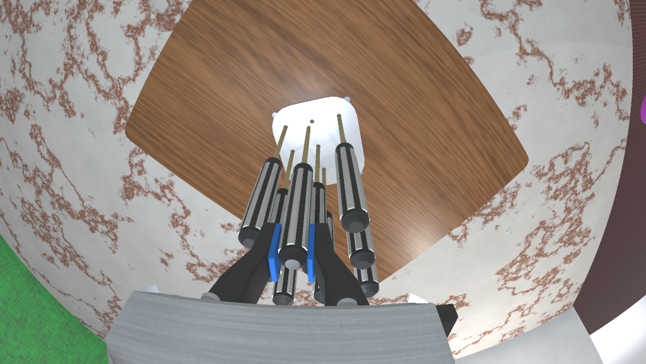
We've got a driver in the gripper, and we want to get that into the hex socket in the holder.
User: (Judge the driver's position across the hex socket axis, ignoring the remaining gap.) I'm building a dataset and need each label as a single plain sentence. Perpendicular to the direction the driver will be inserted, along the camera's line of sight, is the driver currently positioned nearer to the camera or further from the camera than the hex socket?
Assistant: It is positioned further from the camera.

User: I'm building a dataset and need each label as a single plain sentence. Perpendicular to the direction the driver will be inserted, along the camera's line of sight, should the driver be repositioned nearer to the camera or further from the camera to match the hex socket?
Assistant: It should be repositioned nearer to the camera.

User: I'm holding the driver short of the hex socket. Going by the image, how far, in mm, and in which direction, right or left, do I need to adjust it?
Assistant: 2.1 mm, right

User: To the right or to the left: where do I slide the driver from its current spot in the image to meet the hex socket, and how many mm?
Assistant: To the right, 2.1 mm
